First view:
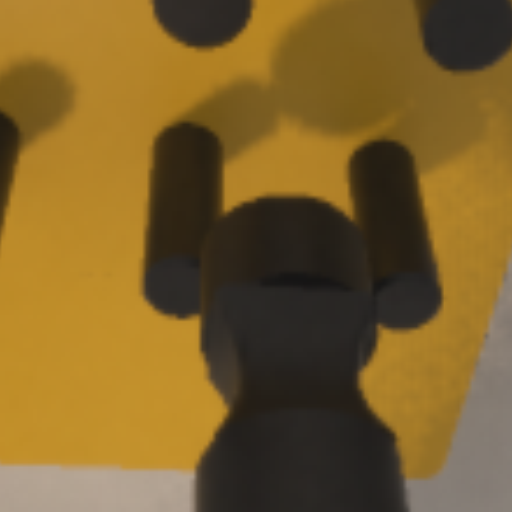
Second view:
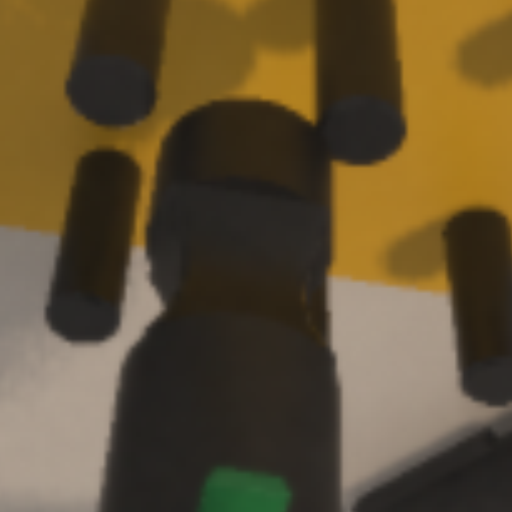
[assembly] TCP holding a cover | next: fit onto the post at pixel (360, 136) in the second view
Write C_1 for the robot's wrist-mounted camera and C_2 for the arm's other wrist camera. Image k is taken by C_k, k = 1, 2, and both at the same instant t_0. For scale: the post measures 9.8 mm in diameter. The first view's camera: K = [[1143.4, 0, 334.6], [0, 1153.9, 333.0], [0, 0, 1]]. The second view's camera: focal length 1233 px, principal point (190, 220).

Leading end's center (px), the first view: (284, 258)
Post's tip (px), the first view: (182, 292)
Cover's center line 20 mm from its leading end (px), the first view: (292, 385)
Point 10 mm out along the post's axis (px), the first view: (180, 351)
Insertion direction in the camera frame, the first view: [-0.07, -0.68, 0.73]
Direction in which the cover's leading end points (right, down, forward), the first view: [-0.08, -0.70, 0.71]
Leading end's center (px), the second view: (244, 167)
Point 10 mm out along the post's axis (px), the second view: (363, 199)
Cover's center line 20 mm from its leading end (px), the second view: (235, 296)
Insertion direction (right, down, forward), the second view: [0.07, -0.68, 0.73]
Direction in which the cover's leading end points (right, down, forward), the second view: [0.08, -0.66, 0.74]
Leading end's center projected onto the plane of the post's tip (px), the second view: (244, 165)
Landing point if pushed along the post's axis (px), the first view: (283, 256)
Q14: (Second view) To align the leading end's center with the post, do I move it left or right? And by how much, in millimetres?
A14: 12.5 mm right
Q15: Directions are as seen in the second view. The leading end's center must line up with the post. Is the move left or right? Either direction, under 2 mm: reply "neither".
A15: Right
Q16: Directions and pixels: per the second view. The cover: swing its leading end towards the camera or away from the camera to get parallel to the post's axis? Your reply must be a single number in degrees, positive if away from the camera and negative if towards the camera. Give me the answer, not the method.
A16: -1
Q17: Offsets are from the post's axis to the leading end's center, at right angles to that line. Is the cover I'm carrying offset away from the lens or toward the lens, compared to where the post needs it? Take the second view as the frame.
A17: It's offset away from the lens.
